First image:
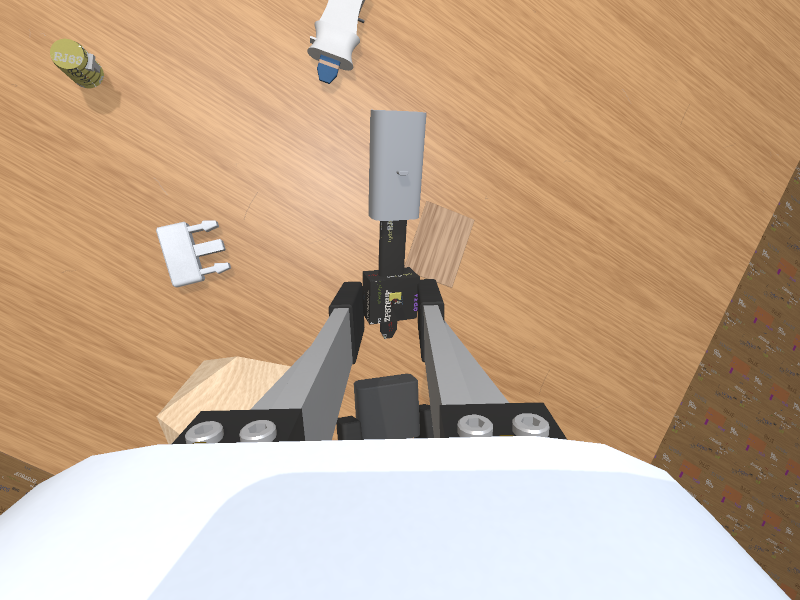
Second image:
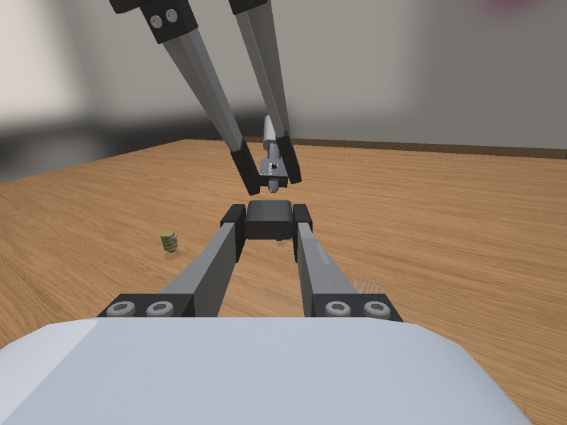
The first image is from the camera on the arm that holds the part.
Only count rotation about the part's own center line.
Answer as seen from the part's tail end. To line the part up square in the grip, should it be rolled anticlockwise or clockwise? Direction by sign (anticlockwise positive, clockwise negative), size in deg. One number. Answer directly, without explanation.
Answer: -21

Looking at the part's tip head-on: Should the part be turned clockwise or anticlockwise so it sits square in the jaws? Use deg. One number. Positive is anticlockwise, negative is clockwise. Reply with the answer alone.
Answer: 21

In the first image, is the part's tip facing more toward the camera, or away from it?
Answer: away
